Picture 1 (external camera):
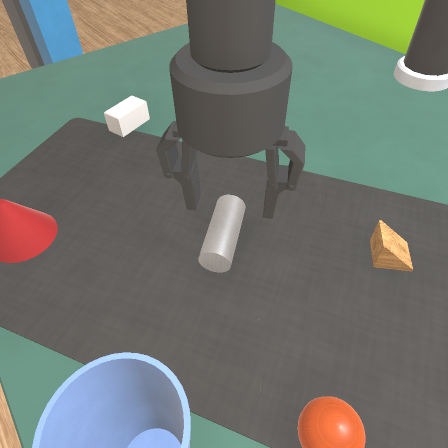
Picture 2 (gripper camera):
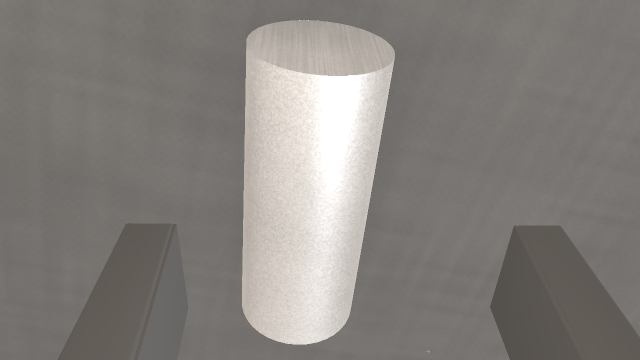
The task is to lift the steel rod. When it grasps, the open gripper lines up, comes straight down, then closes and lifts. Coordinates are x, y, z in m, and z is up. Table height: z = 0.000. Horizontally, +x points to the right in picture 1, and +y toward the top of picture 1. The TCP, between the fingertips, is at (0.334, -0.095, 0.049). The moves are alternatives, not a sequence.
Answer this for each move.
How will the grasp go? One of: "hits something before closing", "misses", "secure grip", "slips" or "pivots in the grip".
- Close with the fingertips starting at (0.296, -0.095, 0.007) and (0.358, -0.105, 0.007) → secure grip
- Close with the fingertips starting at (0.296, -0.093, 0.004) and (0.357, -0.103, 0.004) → secure grip
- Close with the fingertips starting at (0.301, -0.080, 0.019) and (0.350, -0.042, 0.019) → slips
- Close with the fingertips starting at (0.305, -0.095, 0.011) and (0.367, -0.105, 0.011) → secure grip
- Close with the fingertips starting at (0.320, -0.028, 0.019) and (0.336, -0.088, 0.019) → hits something before closing
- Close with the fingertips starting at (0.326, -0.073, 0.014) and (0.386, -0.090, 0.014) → hits something before closing
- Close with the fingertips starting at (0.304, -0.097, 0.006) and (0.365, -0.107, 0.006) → secure grip
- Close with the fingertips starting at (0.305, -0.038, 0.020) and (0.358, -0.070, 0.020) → slips
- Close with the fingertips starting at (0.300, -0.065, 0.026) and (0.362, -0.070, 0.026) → slips
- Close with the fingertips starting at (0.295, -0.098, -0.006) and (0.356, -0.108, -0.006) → hits something before closing
